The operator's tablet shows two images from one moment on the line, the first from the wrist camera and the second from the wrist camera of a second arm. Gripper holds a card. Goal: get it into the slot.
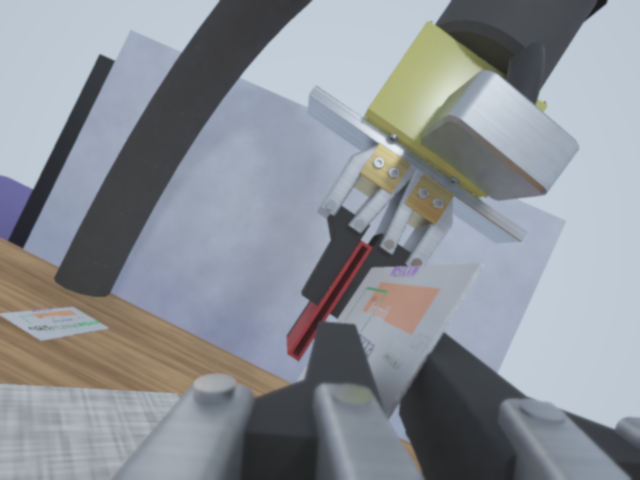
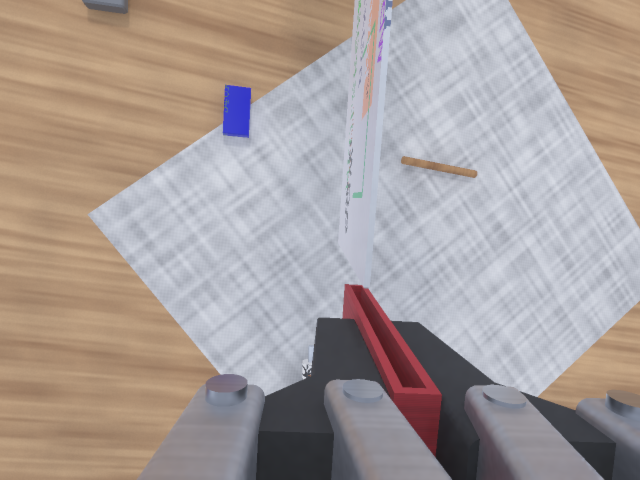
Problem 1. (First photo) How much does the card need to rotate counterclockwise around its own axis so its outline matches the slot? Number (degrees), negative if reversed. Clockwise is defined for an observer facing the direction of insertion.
1

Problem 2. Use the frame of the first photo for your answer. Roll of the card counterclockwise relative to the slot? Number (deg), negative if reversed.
-1
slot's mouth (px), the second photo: [374, 318]
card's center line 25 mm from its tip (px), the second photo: [357, 143]

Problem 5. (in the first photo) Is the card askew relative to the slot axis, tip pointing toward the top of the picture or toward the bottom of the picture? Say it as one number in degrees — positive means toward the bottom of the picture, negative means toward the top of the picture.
0
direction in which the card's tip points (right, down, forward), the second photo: [-0.06, 0.99, 0.11]

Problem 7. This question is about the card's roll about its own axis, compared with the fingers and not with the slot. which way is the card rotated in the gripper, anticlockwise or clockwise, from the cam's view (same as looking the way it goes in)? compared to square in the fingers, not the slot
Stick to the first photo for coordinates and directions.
clockwise

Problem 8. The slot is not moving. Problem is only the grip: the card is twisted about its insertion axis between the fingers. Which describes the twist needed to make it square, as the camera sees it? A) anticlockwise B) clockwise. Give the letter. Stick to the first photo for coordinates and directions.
A
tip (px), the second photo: [348, 259]
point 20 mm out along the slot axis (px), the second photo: [382, 221]
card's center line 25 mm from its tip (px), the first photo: [346, 333]
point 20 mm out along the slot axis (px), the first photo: [337, 303]
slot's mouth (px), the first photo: [330, 299]

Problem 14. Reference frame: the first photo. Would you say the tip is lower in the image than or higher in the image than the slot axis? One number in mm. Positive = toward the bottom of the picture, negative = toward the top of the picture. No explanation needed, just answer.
8.6

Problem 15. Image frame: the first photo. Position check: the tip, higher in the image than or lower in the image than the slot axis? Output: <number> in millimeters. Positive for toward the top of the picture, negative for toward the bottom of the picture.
-8.6
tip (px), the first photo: [336, 323]
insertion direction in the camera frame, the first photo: [-0.10, 0.08, 0.99]
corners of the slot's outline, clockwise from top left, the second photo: [350, 285], [361, 286], [426, 388], [402, 387]
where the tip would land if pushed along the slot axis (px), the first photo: [332, 319]
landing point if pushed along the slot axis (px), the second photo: [345, 307]
